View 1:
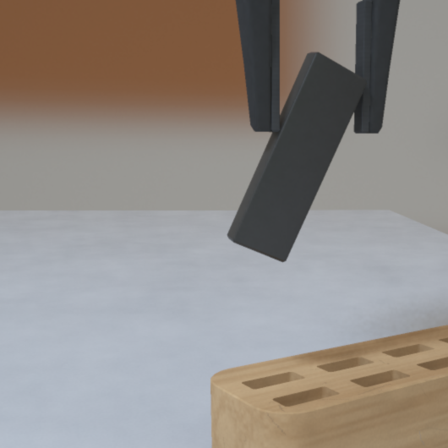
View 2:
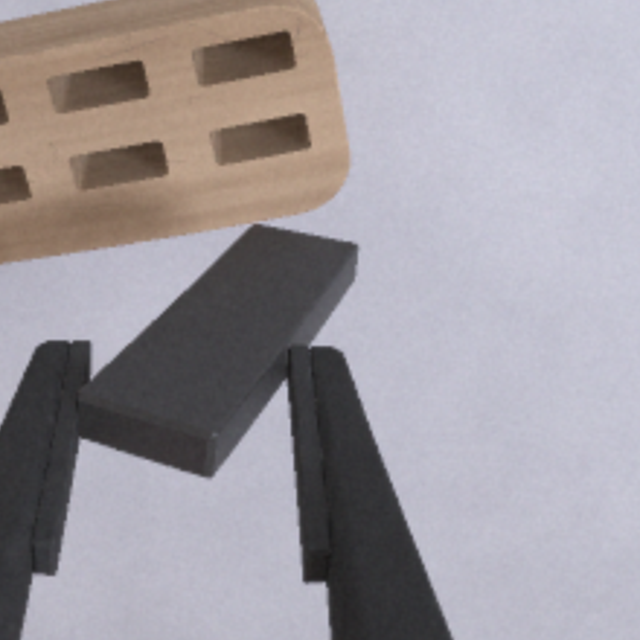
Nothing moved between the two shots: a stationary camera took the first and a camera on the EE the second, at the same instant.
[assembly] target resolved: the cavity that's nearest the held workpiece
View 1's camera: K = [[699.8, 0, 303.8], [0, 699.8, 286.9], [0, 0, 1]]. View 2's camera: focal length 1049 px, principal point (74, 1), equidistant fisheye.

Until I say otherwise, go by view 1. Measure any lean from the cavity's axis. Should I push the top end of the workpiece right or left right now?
Left
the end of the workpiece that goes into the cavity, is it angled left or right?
left
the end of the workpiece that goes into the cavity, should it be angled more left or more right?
right
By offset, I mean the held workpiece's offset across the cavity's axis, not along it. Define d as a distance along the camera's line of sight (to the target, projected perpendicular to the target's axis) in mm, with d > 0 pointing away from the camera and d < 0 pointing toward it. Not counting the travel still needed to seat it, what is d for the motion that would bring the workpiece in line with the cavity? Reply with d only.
1
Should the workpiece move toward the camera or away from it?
away
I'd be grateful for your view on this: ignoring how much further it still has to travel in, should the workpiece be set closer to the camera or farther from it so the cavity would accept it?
farther
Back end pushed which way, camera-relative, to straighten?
Toward the camera.
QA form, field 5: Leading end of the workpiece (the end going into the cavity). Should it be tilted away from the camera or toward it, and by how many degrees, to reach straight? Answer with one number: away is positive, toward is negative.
3°
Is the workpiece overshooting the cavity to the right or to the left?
left
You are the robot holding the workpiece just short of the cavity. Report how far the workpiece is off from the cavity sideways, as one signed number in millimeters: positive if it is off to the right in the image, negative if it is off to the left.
-5 mm
